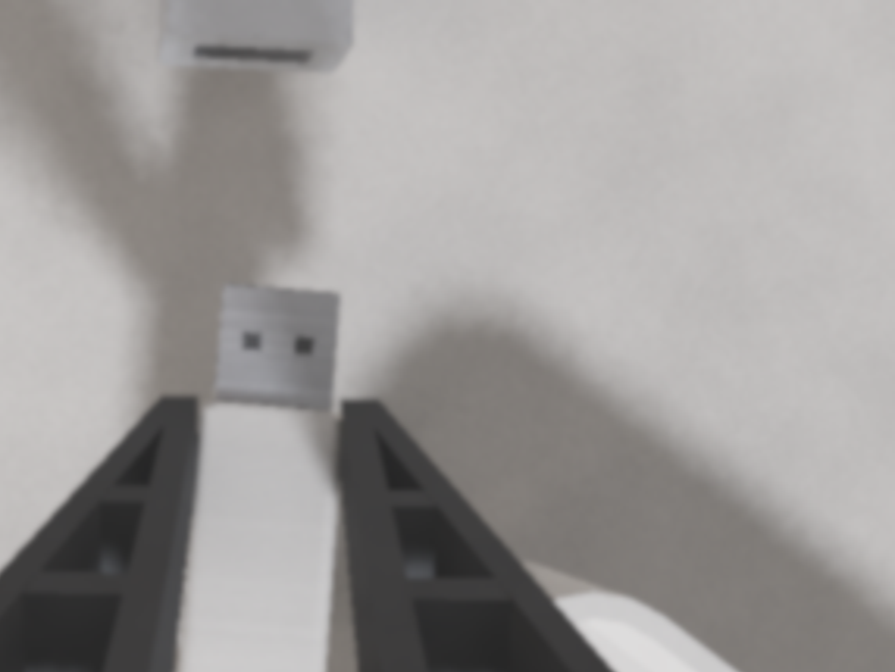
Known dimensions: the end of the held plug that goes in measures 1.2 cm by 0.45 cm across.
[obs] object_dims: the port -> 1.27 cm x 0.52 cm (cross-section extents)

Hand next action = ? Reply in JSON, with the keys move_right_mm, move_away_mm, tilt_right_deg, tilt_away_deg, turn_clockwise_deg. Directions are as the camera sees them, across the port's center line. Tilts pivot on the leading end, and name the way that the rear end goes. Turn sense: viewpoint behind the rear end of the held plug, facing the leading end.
{"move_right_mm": -3.5, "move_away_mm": -0.8, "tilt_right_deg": 4, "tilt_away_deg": -1, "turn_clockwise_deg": 8}
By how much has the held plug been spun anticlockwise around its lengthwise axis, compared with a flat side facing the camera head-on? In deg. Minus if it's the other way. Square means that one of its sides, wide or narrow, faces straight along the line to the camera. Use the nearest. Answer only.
0
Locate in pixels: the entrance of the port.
(253, 54)
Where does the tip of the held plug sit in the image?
(282, 288)
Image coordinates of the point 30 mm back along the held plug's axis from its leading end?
(258, 588)
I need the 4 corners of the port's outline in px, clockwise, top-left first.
(195, 44), (316, 50), (308, 63), (191, 57)
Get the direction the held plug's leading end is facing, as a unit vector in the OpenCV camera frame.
[0.08, -0.99, 0.15]
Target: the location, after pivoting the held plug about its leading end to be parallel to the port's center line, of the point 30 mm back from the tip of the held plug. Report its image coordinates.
(277, 590)
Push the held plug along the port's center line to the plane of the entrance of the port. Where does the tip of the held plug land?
(285, 57)
